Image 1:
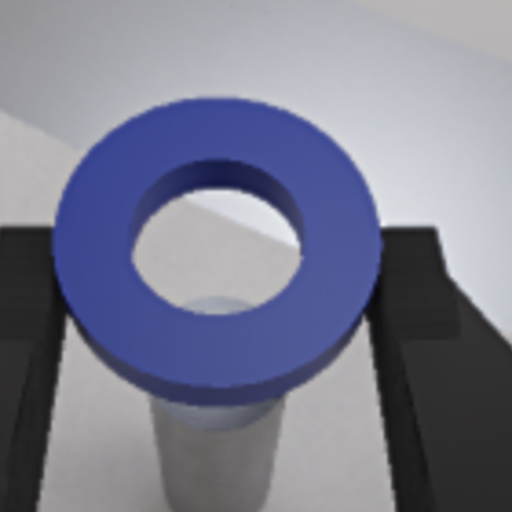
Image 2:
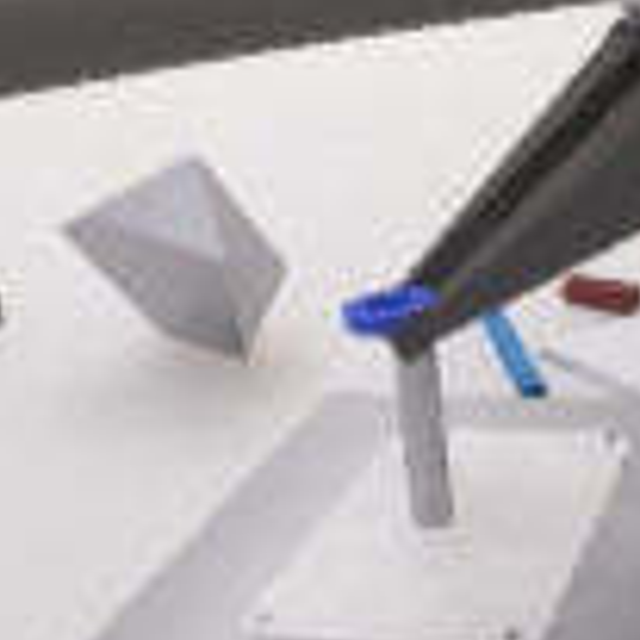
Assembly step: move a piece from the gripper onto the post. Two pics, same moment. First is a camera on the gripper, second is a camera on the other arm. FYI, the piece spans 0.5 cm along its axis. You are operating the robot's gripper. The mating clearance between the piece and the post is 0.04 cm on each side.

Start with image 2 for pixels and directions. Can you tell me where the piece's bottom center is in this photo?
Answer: (390,322)

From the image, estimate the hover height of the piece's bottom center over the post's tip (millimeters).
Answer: 7.9 mm

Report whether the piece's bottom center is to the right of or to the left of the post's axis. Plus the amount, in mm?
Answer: left, 4.7 mm

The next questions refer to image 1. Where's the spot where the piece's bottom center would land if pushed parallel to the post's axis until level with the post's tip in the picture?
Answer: (217,301)

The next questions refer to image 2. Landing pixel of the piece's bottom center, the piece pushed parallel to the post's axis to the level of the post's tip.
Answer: (394,354)

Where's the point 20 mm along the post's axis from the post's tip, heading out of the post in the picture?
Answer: (405,268)

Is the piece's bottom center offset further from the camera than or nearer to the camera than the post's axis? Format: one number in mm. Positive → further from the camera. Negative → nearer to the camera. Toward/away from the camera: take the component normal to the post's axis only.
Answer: -0.5

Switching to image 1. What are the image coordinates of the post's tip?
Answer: (217,363)

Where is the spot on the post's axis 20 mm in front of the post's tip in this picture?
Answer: (218,264)

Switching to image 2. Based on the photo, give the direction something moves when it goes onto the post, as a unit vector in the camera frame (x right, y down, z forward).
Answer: [0.09, 0.95, 0.29]

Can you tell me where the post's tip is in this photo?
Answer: (415,351)

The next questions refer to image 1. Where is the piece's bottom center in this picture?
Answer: (217,262)
